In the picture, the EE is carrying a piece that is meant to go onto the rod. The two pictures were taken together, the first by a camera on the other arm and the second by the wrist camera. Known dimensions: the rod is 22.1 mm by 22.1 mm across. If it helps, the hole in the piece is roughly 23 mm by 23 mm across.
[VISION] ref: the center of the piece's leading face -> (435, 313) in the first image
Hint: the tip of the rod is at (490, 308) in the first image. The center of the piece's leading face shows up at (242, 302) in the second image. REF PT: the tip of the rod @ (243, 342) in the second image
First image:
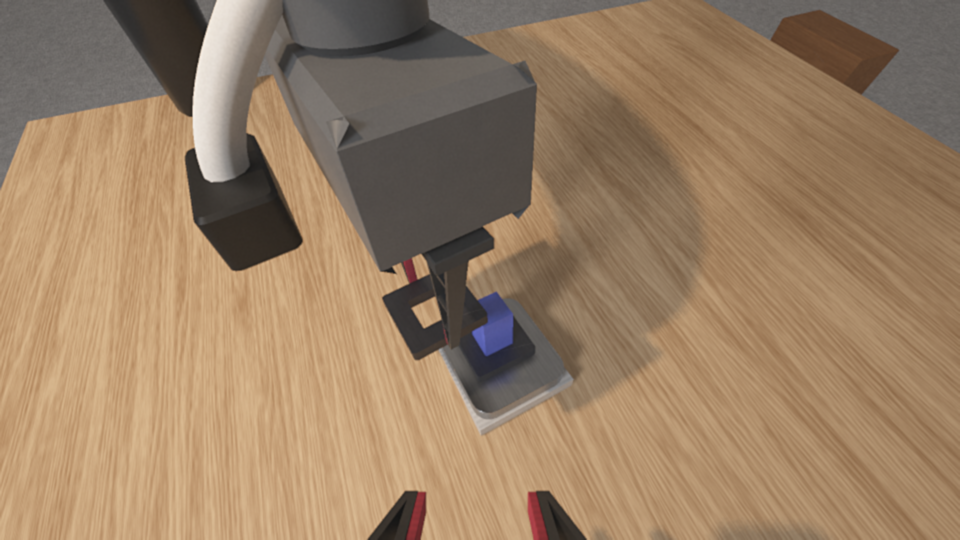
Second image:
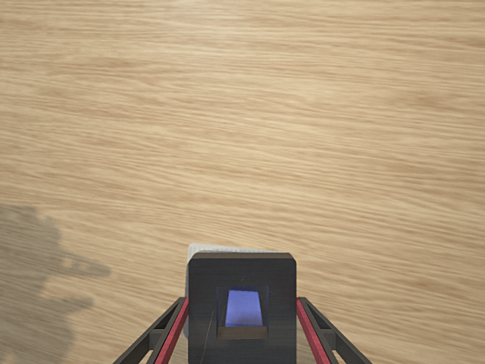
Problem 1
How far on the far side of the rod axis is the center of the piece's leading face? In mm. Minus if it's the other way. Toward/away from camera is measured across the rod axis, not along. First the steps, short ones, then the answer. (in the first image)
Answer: The first image: leading end at (435, 313), rod at (490, 308)
The second image: leading end at (242, 302), rod at (243, 342)
Let g be the gap along the axis, d the offset away from the first image's camera, and s the offset to the right in the first image
s ≈ -35.2 mm
In the first image it looks -0.6 mm out along the axis: 0.59 g + 0.8 d + 0.09 s = -0.6
In the second image it looks -0.1 mm across the axis (right is positive): 0.92 d - 0.39 s = -0.1
Solving: g = 24.7 mm, d = -15.0 mm
Answer: -15.0

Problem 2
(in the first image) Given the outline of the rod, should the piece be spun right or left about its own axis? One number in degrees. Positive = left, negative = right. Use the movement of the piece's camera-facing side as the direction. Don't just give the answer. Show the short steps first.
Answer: Across its leading end, its midline runs from (398, 331) to (469, 295)
Matched to the rod, that would run from (398, 329) to (470, 297)
So it's rolled about 3° right
Answer: 3

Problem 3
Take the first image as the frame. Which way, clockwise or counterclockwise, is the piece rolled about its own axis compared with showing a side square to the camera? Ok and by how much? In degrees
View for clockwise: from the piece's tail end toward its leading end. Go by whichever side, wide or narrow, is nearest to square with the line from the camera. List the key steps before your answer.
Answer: Across its leading end, its midline runs from (398, 331) to (469, 295)
Square to the camera, that would run from (396, 323) to (473, 302)
So it's rolled about 15° counterclockwise
Answer: 15° counterclockwise
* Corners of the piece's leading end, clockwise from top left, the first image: (384, 304), (451, 272), (489, 322), (415, 362)
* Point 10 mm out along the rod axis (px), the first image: (489, 299)
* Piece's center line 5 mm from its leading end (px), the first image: (433, 308)
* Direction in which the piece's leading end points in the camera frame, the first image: [0.07, 0.67, 0.74]
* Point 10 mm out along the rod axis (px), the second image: (243, 356)
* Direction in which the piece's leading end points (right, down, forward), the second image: [-0.01, 0.01, 1.00]
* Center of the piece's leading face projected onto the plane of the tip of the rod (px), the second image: (242, 278)
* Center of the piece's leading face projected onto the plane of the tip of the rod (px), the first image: (440, 335)
